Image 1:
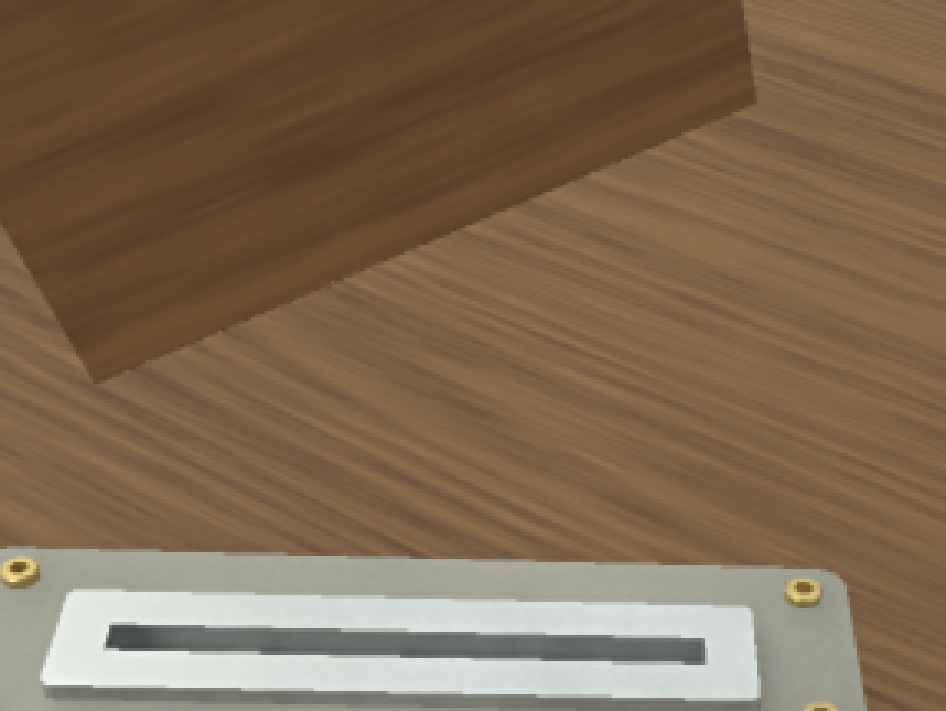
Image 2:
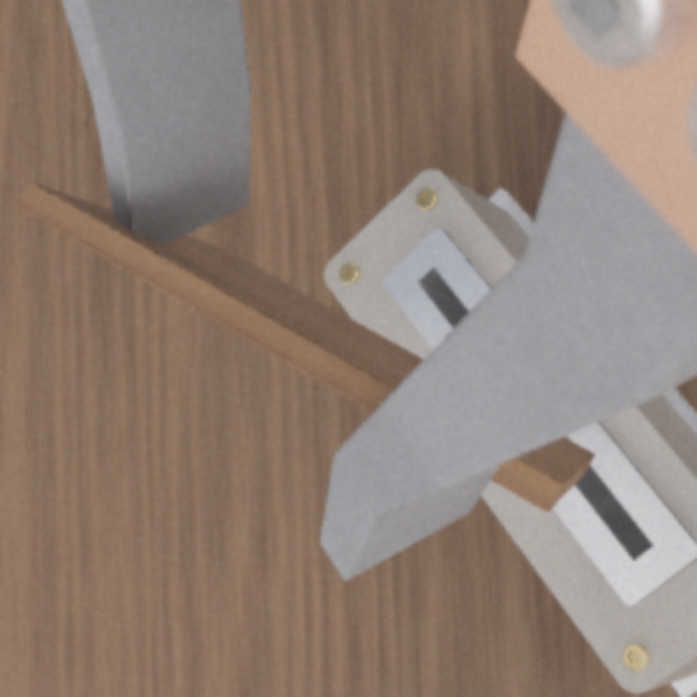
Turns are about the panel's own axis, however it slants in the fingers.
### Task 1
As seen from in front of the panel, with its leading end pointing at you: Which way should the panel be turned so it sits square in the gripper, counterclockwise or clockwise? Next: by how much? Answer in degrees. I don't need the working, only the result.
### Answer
22° counterclockwise
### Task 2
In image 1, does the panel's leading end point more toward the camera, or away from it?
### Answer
Away
